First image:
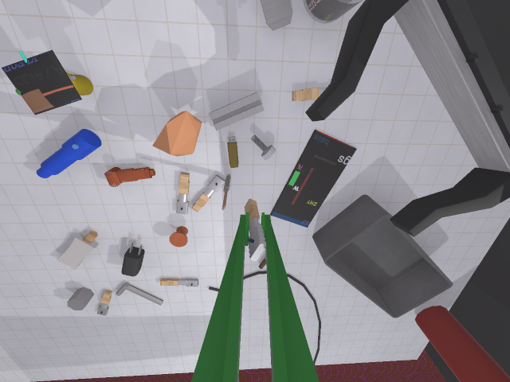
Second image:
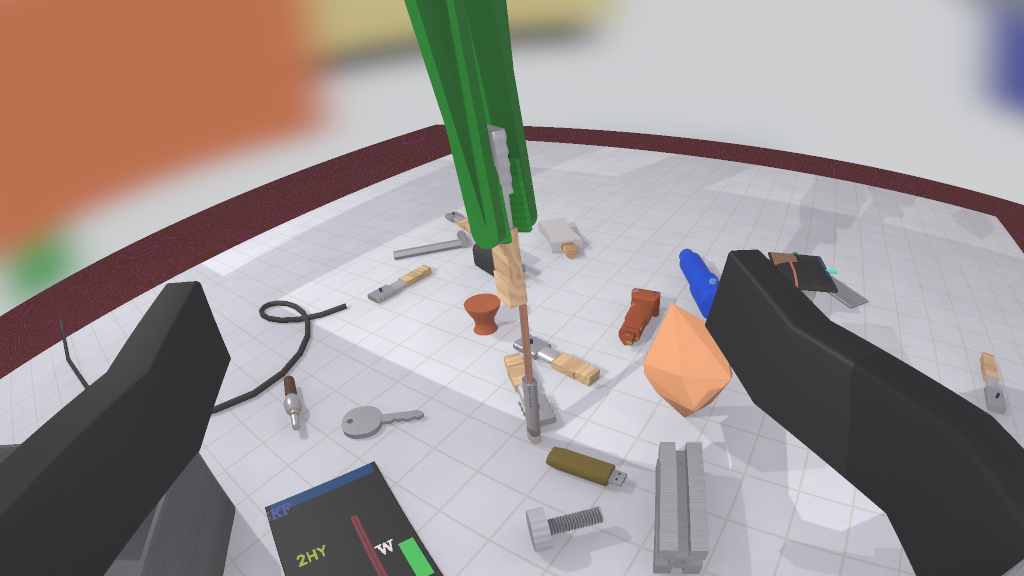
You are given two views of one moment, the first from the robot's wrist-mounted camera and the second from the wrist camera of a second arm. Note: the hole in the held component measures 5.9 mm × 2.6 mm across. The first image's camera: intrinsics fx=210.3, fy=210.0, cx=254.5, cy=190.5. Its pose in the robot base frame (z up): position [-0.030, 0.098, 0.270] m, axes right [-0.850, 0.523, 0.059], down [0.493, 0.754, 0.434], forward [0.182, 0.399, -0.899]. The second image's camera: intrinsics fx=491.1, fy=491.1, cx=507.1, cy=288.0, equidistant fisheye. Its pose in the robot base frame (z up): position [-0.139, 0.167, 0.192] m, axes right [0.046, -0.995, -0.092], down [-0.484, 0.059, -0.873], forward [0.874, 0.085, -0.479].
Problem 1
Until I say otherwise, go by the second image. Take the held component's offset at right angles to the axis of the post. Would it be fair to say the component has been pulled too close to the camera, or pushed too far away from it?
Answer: pulled

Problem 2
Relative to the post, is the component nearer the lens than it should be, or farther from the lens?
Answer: Nearer
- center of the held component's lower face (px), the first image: (250,204)
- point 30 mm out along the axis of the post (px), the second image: (516,240)
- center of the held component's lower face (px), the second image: (512,300)
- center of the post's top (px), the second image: (522,303)
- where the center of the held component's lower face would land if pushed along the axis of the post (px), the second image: (516,344)

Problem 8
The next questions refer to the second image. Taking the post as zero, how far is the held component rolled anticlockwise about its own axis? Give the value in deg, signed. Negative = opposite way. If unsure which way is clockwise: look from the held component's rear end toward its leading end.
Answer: 2.8
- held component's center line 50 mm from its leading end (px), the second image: (493,166)
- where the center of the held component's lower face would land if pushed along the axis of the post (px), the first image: (249,194)

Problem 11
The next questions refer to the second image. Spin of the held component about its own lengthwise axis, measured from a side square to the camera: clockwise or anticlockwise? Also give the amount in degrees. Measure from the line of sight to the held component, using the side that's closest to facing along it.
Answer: anticlockwise, 24.0°
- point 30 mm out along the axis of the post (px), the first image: (221,225)

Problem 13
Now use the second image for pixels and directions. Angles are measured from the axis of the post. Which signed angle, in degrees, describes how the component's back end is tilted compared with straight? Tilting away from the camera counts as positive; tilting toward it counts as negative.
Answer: -1.6°

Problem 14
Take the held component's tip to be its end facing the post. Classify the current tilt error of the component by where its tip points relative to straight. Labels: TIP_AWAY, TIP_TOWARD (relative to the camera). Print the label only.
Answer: TIP_AWAY
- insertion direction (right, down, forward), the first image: [-0.06, -0.43, 0.90]

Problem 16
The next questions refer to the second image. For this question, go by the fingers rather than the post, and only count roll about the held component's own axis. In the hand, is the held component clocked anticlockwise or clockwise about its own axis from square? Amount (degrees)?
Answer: clockwise, 28.3°

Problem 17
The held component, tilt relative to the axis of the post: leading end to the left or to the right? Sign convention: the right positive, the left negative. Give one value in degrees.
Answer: 1.8

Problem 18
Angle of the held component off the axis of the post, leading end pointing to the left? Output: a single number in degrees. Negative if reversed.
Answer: -1.8
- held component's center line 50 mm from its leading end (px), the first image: (256,239)
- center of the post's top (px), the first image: (223,207)
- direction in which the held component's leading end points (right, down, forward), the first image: [-0.10, -0.44, 0.89]
